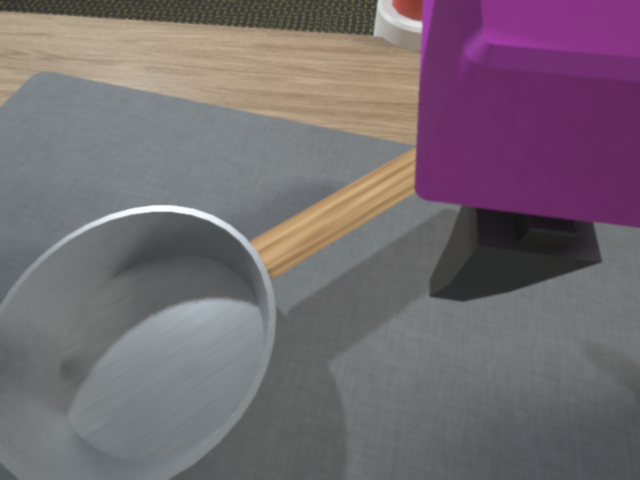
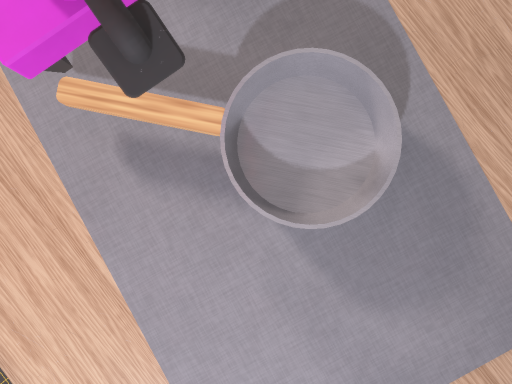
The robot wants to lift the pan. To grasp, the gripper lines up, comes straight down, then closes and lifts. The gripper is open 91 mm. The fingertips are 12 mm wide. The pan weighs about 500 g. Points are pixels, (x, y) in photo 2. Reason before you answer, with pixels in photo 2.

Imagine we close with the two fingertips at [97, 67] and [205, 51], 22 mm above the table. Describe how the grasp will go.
Way in: clear.
Between the pads: nothing. They close 11 mm to the side of it.
Answer: The fingers miss it, and close on air.
